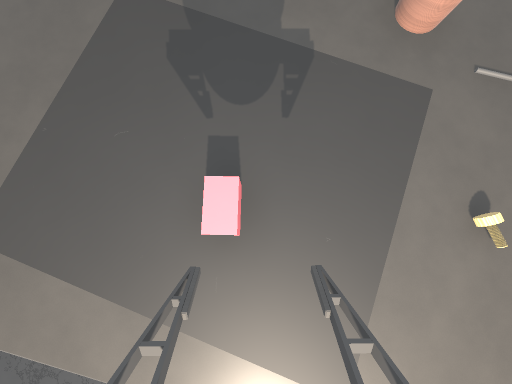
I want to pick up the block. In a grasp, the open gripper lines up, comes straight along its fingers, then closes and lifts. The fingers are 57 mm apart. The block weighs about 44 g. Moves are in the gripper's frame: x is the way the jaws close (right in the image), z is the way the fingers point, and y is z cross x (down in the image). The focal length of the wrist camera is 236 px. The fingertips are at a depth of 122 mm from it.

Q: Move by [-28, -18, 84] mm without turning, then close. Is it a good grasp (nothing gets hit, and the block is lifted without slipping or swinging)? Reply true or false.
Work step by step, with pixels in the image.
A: Open fingertips: [185, 179] and [255, 178]
Their height above the table: 39 mm
Way in: clear.
Between the pads: nothing. They close 1 mm short of it.
Answer: false

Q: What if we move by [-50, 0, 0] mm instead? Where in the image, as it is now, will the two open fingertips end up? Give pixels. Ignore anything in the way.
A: [104, 270] and [214, 269]

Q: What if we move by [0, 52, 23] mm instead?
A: [215, 303] and [296, 302]

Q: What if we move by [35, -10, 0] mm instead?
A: [267, 253] and [381, 252]
